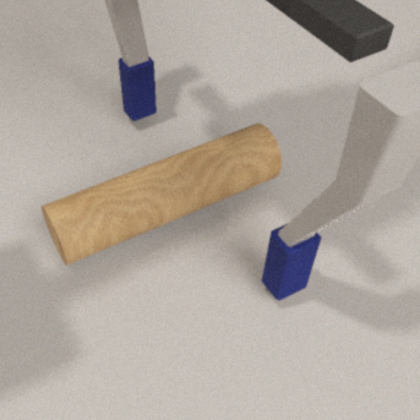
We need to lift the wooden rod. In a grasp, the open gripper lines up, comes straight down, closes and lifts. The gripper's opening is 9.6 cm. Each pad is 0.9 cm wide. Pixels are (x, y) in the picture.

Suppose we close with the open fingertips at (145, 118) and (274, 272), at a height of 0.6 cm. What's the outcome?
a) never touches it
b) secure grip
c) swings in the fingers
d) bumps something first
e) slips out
b
